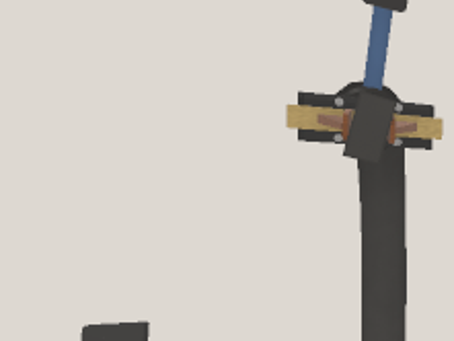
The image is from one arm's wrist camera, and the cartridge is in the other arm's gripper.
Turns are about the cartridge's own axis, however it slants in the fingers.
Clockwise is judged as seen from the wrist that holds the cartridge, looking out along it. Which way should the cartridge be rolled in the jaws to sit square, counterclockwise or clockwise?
clockwise

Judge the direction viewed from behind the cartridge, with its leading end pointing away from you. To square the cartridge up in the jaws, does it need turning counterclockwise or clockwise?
clockwise
